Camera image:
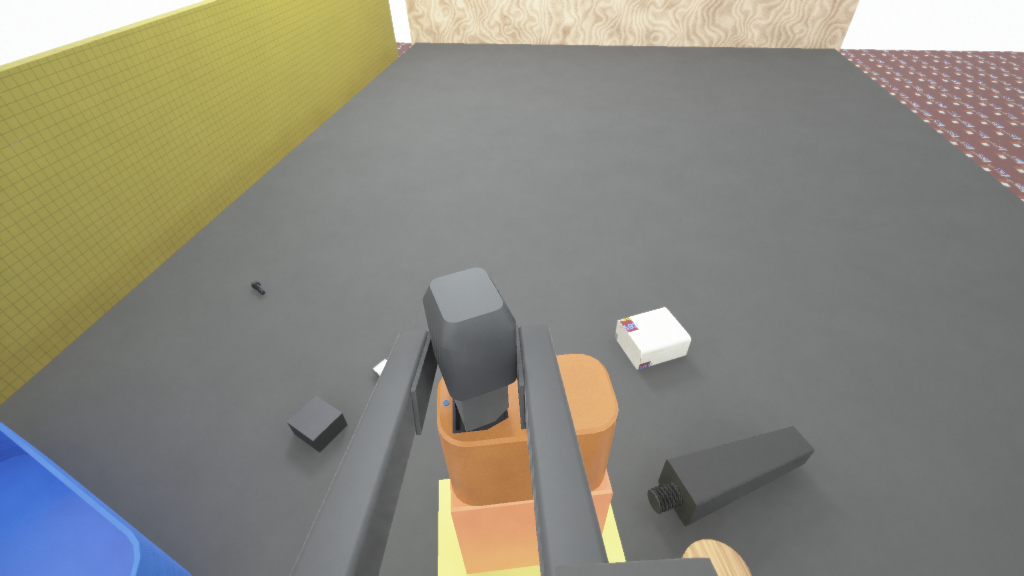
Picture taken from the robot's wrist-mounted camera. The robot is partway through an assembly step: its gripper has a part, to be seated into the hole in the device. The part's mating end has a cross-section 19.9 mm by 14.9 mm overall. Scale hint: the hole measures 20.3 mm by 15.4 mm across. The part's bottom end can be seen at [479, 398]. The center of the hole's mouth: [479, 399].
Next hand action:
Turn the part 16° clockwise, as seen from its top. Then guide it straight in.
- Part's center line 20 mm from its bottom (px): [473, 357]
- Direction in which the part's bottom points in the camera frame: [0.03, 0.75, 0.66]
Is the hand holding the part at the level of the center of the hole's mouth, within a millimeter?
Yes
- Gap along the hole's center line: 0.06 cm
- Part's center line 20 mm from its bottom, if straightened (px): [474, 357]
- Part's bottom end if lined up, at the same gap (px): [479, 398]
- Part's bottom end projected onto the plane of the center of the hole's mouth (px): [479, 399]
